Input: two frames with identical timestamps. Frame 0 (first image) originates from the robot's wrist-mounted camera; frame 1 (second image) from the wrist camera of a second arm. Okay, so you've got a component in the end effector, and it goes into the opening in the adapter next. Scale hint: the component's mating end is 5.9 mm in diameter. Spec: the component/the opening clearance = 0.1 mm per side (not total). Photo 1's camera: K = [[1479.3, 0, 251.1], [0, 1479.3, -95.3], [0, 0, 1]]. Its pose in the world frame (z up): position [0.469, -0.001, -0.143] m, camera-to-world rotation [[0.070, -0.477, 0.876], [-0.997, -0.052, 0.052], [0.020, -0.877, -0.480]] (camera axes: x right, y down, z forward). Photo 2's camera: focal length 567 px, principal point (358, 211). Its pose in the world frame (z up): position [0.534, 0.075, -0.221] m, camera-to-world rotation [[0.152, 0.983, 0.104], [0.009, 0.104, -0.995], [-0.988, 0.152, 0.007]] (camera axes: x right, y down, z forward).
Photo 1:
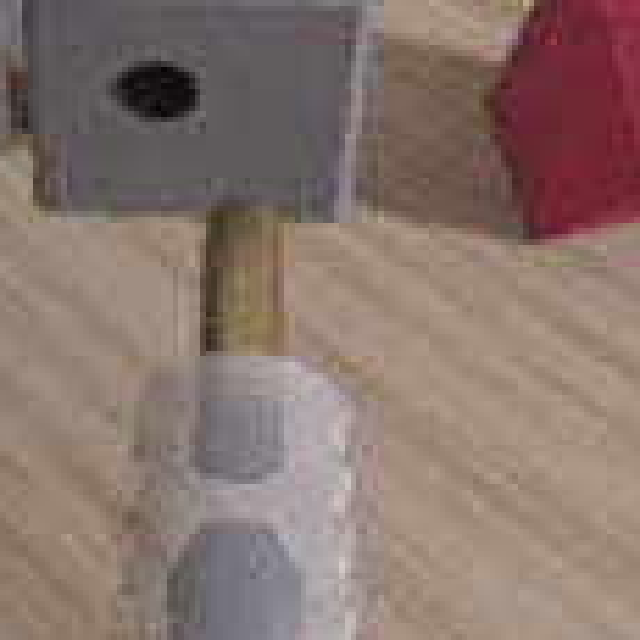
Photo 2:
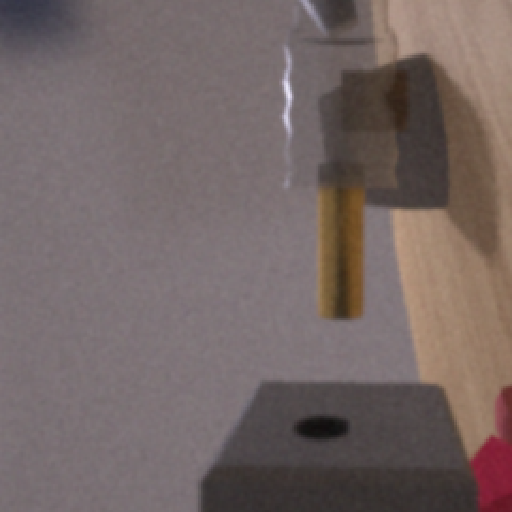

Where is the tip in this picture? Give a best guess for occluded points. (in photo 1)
(242, 223)
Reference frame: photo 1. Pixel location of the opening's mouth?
(156, 92)
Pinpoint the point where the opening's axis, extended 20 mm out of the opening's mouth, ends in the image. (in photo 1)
(139, 299)
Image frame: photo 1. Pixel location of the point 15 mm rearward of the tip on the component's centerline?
(238, 400)
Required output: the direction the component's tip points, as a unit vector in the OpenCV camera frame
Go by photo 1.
[0.01, -0.61, 0.79]
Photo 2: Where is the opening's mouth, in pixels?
(322, 427)
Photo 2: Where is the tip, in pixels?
(340, 315)
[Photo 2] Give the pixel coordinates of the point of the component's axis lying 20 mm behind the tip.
(341, 158)
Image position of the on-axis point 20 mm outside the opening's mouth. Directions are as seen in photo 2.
(323, 256)
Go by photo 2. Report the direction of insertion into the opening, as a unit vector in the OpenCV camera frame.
[-0.01, 1.00, 0.04]
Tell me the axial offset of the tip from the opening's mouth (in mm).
11.6
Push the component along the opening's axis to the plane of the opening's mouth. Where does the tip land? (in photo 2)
(340, 404)
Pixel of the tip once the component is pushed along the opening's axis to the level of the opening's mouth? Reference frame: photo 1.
(244, 110)
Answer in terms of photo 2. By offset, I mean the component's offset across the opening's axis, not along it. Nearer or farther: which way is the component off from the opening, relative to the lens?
Farther
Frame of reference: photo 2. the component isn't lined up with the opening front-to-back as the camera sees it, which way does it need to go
forward, toward the camera
